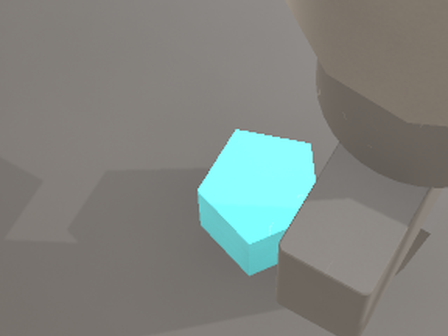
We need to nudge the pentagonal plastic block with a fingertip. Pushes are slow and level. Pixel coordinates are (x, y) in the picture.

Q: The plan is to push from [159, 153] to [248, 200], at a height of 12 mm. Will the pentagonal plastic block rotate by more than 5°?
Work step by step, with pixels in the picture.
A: In the picture, it goes mostly right.
The center of mass is at [262, 202]. Projected to the push's height, it's at [261, 207].
The push's line passes through the center of mass.
Pushing right, through the center of mass, slides it with almost no turn.
Answer: No.
